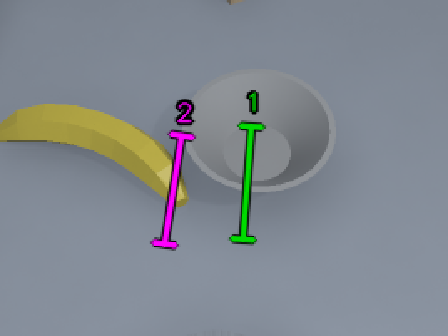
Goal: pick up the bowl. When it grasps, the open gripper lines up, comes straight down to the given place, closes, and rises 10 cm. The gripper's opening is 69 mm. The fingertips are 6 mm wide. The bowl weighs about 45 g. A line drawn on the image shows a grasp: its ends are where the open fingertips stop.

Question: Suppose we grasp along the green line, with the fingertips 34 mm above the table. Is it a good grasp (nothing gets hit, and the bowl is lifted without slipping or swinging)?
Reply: No.
